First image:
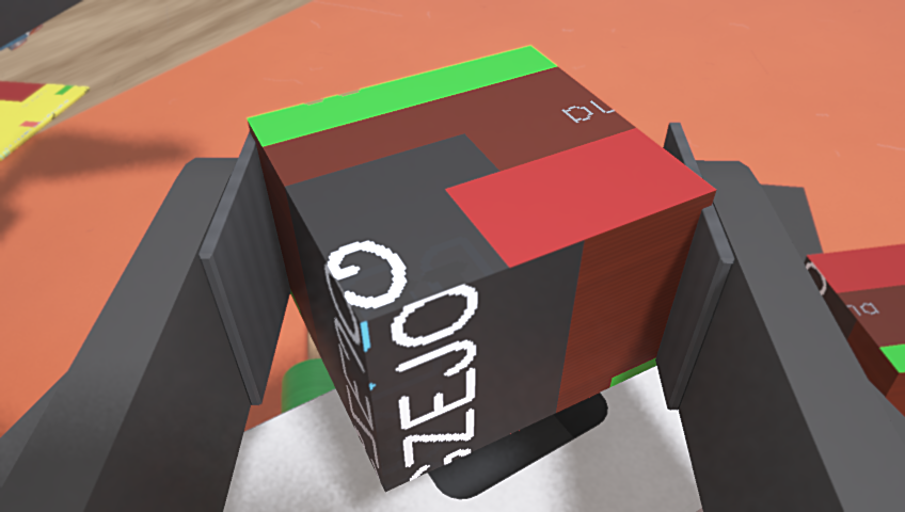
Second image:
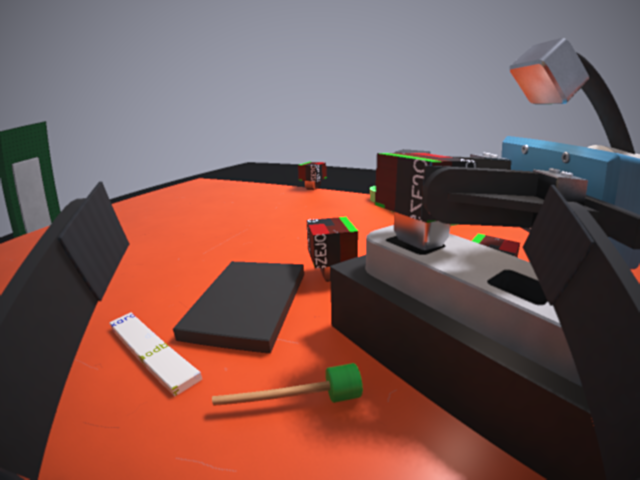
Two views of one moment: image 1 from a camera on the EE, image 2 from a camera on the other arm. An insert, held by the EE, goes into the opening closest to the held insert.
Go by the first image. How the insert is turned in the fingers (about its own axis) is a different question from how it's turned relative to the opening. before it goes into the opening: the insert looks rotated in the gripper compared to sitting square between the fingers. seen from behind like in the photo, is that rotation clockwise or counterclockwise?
counterclockwise

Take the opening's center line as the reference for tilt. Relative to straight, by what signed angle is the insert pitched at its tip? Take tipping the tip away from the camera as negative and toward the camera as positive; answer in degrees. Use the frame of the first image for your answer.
-2.5°

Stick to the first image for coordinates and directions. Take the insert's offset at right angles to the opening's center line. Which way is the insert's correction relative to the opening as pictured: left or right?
Right

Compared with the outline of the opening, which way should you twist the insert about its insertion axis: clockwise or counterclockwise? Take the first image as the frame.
Twist it counterclockwise.

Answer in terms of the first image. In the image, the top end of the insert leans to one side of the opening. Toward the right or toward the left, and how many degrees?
Toward the right, 2.1°

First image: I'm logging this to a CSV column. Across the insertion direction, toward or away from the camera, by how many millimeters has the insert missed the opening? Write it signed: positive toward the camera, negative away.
0.7
